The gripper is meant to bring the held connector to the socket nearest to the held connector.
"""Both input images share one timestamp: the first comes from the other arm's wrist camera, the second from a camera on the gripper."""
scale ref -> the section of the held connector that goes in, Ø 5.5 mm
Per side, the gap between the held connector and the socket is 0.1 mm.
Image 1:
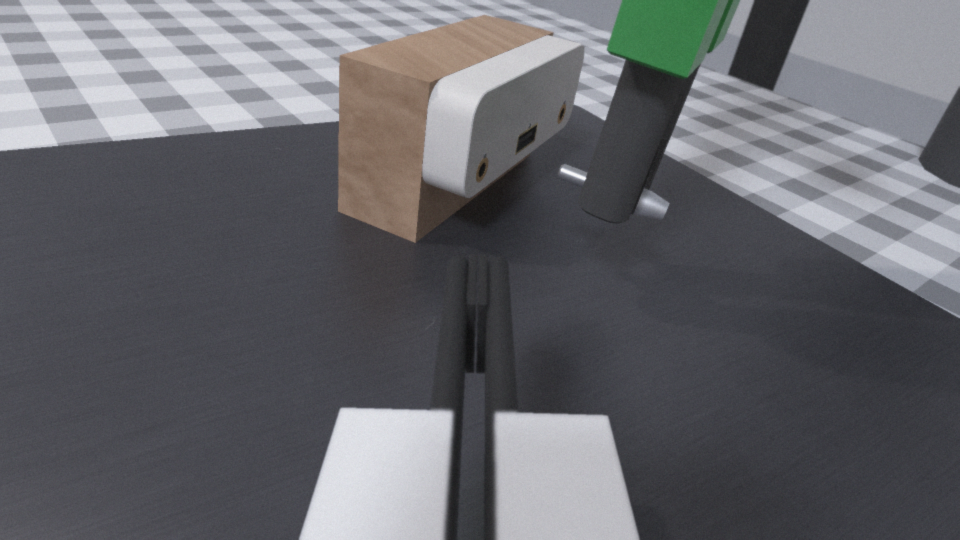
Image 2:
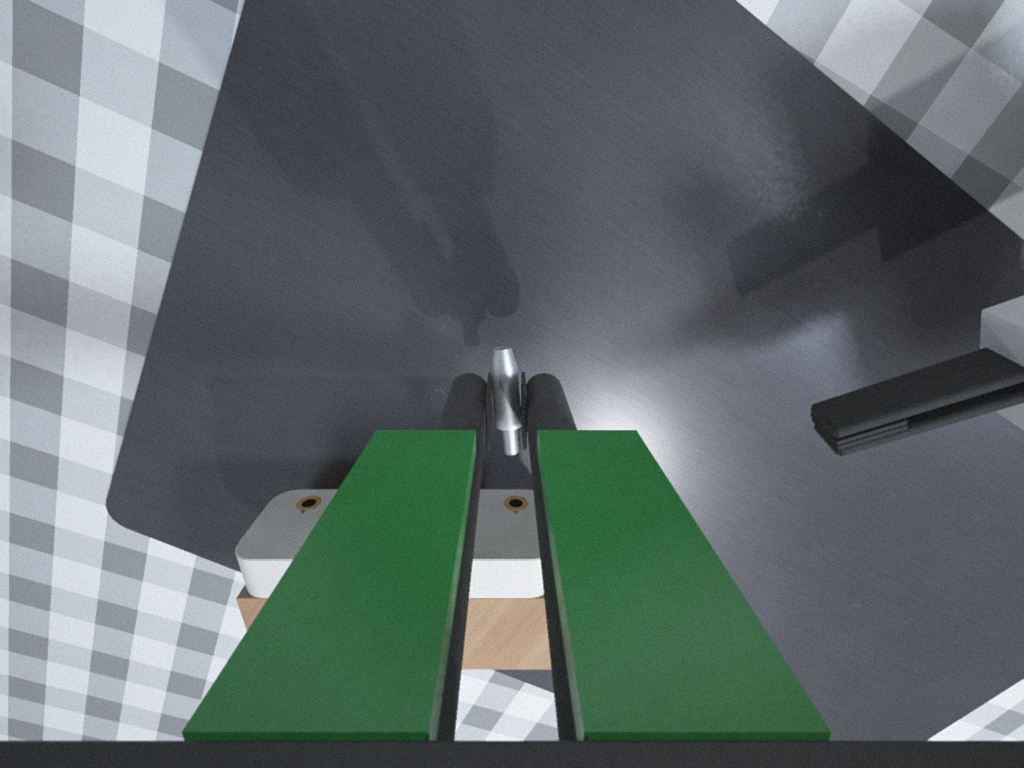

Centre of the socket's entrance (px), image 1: (482, 169)
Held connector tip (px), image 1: (559, 170)
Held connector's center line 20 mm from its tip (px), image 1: (613, 191)
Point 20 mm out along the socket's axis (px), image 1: (530, 186)
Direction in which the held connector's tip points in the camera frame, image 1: [-0.90, -0.39, 0.20]
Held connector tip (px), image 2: (511, 453)
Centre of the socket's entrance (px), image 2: (515, 503)
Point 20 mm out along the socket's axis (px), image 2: (516, 460)
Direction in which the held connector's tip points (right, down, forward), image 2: [0.09, 0.94, 0.32]
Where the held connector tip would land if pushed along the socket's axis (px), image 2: (511, 517)
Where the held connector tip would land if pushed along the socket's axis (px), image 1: (487, 146)
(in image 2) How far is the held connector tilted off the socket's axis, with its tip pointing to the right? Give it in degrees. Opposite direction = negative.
5
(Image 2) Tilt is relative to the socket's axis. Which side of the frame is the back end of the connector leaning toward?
Left
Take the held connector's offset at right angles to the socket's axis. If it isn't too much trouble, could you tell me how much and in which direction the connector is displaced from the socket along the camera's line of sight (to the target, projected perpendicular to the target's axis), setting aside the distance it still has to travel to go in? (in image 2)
8.7 mm toward the camera
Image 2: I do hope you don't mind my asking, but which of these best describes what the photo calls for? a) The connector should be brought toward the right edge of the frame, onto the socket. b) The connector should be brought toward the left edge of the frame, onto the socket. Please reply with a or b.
a
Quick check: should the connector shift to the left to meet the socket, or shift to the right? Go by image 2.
It should shift to the right.
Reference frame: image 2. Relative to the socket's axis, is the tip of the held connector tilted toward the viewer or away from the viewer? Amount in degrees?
5° toward
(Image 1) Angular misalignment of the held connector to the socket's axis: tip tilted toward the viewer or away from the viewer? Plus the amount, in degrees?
7° toward
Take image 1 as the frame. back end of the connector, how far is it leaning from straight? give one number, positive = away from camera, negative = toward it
+7°
